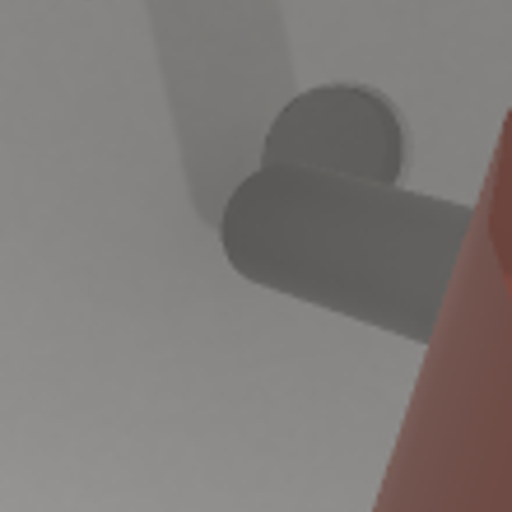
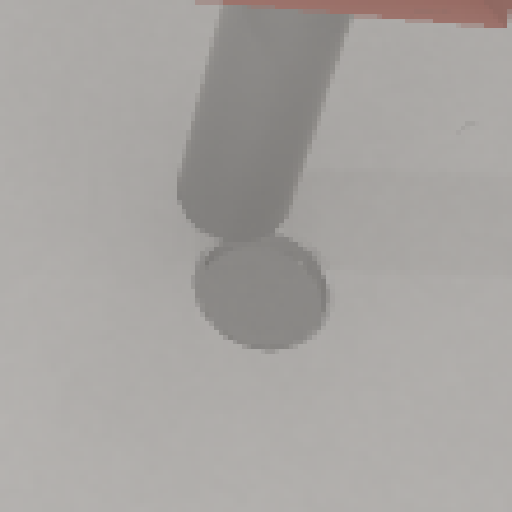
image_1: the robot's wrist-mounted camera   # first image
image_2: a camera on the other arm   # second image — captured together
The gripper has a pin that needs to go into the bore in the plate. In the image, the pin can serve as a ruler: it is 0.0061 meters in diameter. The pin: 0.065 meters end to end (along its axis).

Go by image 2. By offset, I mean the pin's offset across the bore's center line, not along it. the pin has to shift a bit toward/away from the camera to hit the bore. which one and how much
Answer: toward, 3 mm

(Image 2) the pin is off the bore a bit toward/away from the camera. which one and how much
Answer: away, 3 mm

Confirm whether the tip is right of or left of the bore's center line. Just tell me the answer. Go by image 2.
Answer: left

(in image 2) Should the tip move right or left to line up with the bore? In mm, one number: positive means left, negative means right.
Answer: -3
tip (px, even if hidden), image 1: [278, 222]
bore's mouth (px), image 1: [336, 157]
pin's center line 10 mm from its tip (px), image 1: [380, 254]
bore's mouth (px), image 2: [264, 286]
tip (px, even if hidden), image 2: [232, 197]
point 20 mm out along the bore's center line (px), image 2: [328, 89]
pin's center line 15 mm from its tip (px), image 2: [276, 46]
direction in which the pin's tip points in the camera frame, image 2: [-0.09, 0.55, 0.83]
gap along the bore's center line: 2 mm
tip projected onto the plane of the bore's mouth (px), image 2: [227, 214]
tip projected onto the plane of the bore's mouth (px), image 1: [260, 217]

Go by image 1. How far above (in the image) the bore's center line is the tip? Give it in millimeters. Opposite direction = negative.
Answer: -4
